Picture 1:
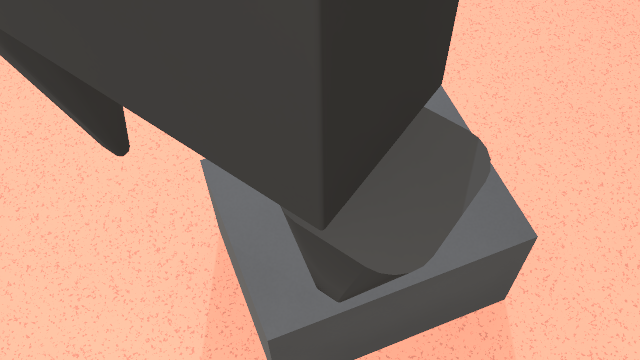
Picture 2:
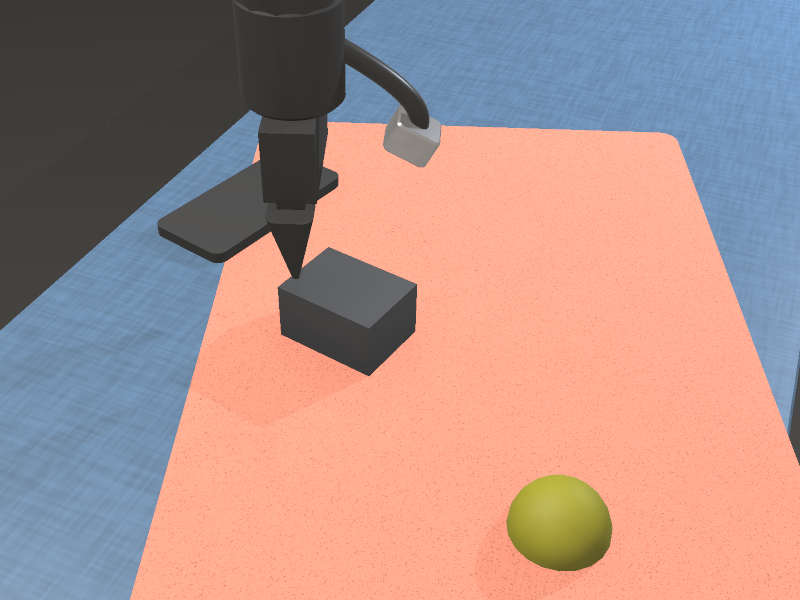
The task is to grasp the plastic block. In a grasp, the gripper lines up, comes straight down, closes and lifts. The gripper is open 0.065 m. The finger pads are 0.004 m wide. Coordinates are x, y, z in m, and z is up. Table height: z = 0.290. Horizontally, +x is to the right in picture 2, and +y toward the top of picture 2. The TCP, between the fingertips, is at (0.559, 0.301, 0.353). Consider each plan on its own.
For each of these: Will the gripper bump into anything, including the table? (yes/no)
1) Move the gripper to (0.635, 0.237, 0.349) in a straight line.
no
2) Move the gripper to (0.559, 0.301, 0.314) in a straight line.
yes
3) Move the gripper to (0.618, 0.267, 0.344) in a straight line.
no
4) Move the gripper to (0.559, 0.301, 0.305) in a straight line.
yes
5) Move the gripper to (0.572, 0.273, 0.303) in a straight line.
yes
